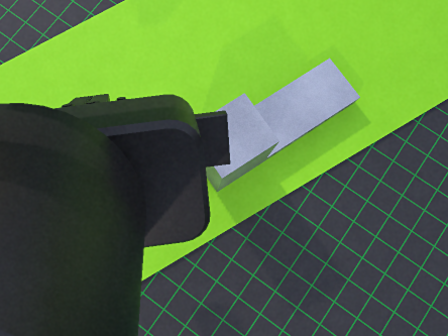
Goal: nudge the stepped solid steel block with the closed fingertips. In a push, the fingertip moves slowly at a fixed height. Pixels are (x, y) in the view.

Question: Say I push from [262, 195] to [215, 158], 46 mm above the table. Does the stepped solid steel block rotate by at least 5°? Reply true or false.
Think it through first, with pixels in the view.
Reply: In the view, it goes mostly left.
The center of mass is at [250, 135]. Projected to the push's height, it's at [256, 121].
The push's line passes below the center of mass.
Pushing left, below the center of mass, turns it clockwise.
Answer: true
